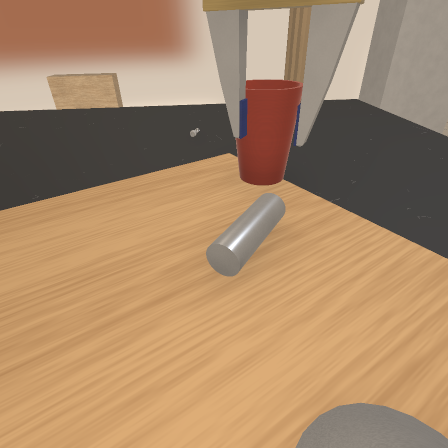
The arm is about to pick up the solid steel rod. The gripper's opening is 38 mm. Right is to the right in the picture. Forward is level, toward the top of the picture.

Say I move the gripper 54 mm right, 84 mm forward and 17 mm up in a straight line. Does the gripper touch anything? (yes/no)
yes
